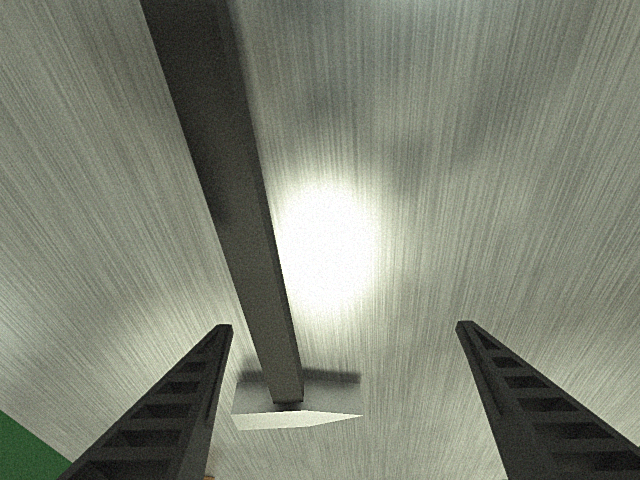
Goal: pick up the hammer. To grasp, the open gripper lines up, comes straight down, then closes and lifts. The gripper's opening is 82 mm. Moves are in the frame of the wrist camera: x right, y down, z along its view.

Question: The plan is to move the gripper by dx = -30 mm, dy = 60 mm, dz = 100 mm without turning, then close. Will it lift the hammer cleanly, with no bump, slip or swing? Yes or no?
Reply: Yes

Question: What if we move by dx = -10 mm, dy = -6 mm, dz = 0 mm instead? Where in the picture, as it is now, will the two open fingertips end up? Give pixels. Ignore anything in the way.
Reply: (206, 312) and (429, 309)
